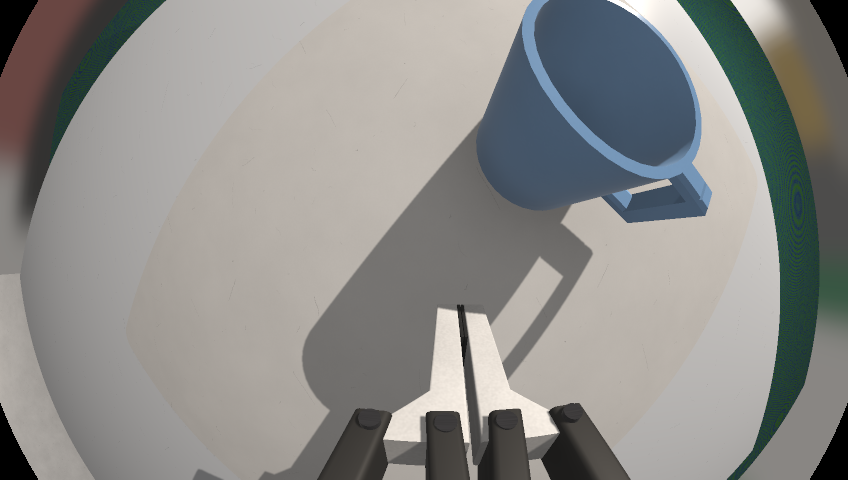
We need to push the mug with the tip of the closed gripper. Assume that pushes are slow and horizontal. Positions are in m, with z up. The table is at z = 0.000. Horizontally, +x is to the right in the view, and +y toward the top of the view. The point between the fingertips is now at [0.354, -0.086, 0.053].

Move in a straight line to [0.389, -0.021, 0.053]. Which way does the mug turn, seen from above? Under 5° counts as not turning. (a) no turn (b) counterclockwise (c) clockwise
c

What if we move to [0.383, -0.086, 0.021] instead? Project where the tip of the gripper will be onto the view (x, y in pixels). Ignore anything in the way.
[513, 298]

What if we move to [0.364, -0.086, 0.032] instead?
[476, 305]
